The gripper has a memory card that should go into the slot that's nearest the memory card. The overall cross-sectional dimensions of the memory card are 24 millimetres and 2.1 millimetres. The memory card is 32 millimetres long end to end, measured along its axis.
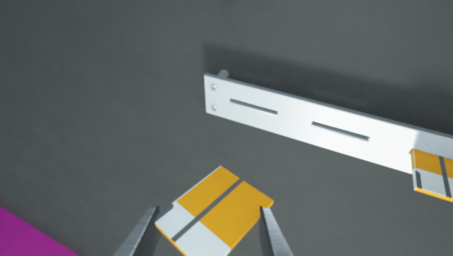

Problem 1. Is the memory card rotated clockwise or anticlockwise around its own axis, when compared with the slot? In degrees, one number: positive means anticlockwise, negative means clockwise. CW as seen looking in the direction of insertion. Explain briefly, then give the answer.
Across its leading end, its midline runs from [221, 167] to [273, 202]
Matched to the slot, that would run from [221, 165] to [273, 203]
So it's rolled about 4° anticlockwise
So: 4
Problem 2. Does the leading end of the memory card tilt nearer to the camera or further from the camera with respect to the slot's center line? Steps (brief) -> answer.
If it were straight, the memory card would be seen about 59° from end-on
It's seen about 56° from end-on
Its back end leans 59 - 56 = 3° nearer to the camera, so its leading end points further from the camera
So: further
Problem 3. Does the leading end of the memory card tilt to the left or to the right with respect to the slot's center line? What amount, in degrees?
20 degrees right
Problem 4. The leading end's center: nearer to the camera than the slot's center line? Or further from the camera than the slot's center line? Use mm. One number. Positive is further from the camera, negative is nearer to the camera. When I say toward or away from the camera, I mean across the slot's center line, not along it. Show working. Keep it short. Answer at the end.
Leading end at [245, 183], slot at [252, 107]
Gap along the axis ≈ 43.0 mm
Pushed straight in, it lands at [276, 110]
Its miss has a component of 6.8 px nearer to the camera
Scale that way ≈ 1.56 px/mm
Offset = 6.8 / 1.56 = 4.4 mm
So: -4.4
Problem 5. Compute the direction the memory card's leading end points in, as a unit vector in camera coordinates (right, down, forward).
[0.66, -0.43, 0.61]
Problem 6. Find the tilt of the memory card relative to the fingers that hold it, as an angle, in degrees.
46
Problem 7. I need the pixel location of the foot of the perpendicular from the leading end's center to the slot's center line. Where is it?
[216, 175]
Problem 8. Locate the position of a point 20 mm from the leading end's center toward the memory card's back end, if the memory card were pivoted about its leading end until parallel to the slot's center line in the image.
[223, 234]
